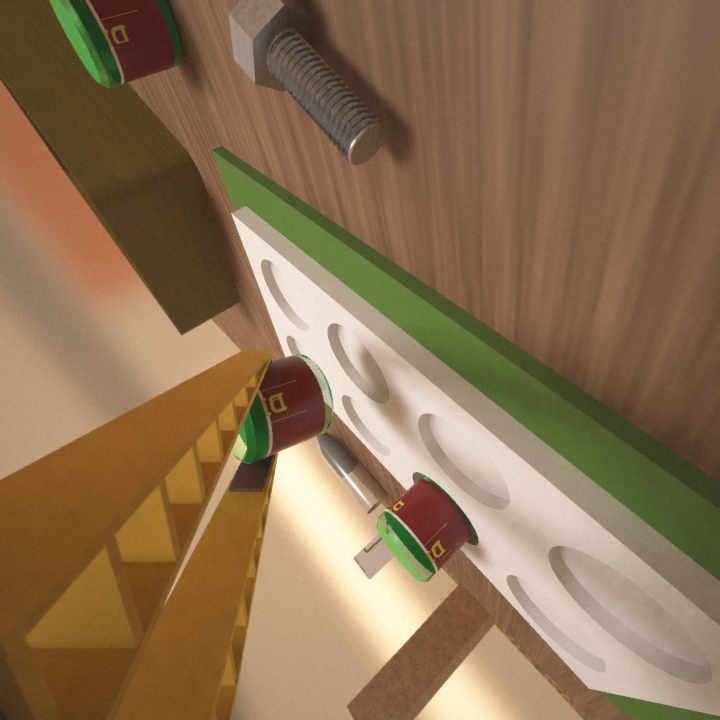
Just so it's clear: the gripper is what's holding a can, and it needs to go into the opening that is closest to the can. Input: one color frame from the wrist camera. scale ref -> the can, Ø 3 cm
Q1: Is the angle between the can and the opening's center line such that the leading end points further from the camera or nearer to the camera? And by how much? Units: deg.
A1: 19° further

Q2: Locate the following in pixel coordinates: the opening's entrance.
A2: (356, 364)

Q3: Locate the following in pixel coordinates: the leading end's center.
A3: (312, 392)

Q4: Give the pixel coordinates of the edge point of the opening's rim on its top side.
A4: (328, 325)

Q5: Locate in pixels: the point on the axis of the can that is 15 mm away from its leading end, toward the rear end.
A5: (275, 405)

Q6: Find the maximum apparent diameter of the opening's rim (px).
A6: 96

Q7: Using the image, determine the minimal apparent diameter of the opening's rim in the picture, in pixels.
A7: 31

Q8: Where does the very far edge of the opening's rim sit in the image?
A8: (345, 372)

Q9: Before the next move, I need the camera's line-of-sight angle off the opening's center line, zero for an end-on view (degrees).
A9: 71

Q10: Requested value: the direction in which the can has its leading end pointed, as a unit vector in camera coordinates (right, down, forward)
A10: [0.77, -0.23, 0.60]

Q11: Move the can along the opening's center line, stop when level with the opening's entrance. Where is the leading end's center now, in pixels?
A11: (356, 361)
